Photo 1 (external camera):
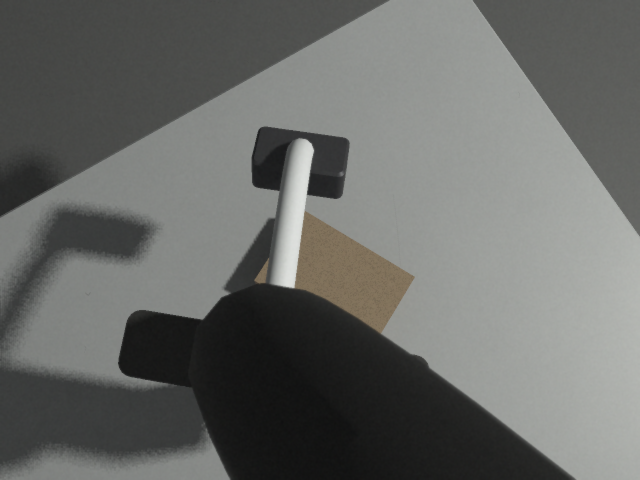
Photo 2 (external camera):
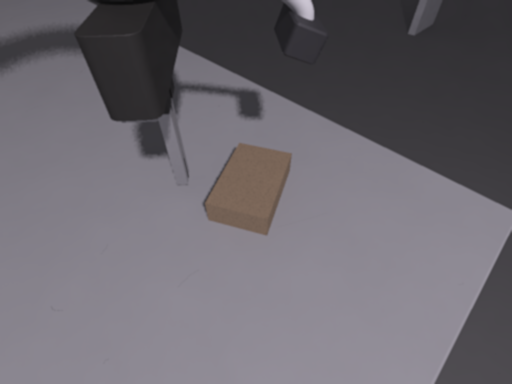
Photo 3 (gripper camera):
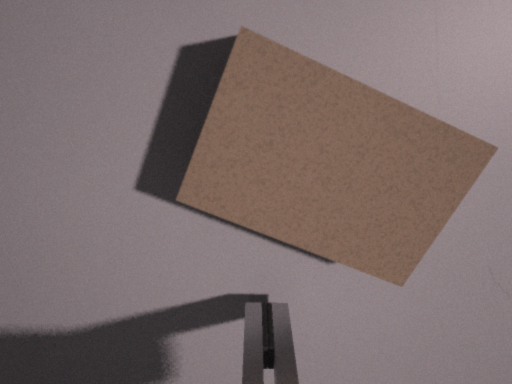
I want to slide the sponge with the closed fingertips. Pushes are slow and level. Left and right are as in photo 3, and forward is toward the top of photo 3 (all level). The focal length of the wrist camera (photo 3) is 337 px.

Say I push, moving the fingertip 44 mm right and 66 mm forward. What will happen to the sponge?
It slides, and turns counterclockwise by about 35° (seen from above).

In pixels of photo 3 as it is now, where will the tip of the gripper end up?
(378, 177)

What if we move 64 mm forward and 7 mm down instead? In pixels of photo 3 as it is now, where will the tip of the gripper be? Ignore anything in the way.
(267, 175)

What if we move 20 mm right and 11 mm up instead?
(312, 328)
